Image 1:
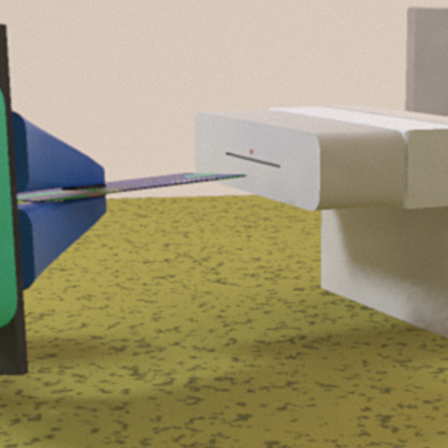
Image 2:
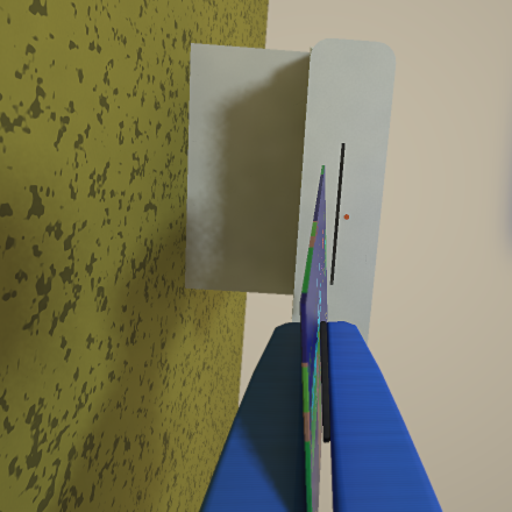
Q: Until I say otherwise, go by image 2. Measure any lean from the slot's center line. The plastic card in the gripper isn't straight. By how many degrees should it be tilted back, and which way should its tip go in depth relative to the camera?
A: 4°, tip away from the camera
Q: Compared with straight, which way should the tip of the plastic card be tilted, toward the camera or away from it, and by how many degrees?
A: Away from the camera, 4°
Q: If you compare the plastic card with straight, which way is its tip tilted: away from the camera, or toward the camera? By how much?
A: Toward the camera, 4 degrees
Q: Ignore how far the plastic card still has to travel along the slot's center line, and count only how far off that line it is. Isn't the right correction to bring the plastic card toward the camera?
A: Yes
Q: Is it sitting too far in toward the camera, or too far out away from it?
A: Too far out away from it
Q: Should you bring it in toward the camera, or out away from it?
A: In toward the camera
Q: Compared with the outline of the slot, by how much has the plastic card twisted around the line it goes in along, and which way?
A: Anticlockwise, 5°.
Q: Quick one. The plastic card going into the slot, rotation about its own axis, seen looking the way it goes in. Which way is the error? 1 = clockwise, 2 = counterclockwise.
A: 2
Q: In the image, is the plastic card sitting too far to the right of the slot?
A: No
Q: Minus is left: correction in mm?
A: 5.8 mm
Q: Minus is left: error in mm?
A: -5.8 mm
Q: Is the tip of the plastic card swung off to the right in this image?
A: Yes.
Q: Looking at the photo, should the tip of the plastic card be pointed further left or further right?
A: It should be pointed further left.
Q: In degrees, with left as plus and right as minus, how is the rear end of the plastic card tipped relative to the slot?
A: +4°
